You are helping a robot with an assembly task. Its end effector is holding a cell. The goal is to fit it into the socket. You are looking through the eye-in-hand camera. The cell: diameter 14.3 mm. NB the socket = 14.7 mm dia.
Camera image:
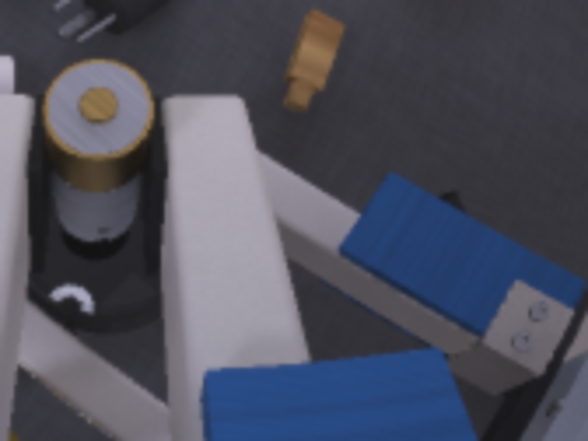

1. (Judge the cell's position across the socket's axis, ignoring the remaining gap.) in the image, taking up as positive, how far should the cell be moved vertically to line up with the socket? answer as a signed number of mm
+3 mm
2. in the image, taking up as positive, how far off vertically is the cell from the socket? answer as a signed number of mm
-3 mm
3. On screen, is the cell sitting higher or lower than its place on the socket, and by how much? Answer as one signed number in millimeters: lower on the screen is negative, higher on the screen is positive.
-3 mm
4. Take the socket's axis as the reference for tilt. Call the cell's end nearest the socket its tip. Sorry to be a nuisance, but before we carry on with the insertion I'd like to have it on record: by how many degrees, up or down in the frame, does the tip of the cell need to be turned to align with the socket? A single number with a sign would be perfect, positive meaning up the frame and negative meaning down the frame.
-2°
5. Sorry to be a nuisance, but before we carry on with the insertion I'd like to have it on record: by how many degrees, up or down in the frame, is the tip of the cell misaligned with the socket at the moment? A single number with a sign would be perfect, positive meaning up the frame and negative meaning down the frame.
+2°
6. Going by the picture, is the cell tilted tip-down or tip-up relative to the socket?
tip-up
